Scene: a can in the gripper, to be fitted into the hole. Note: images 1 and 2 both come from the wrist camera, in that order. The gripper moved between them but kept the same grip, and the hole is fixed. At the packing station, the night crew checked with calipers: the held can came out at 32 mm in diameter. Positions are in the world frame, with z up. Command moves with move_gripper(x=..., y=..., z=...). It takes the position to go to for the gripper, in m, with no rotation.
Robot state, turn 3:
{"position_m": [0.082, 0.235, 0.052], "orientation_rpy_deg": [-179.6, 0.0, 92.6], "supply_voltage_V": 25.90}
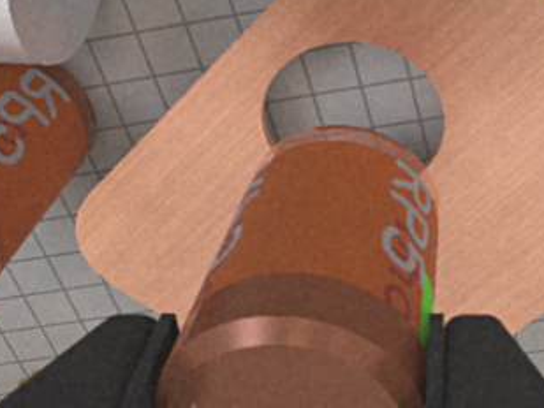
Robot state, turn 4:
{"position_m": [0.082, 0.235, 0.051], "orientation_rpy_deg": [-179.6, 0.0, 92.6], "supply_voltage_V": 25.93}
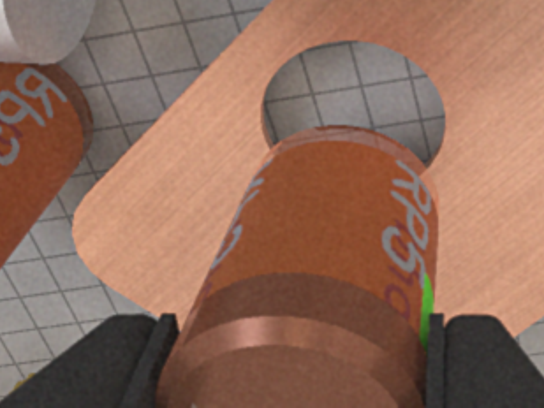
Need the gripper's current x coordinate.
0.082
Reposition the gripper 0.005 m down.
move_gripper(x=0.082, y=0.235, z=0.046)
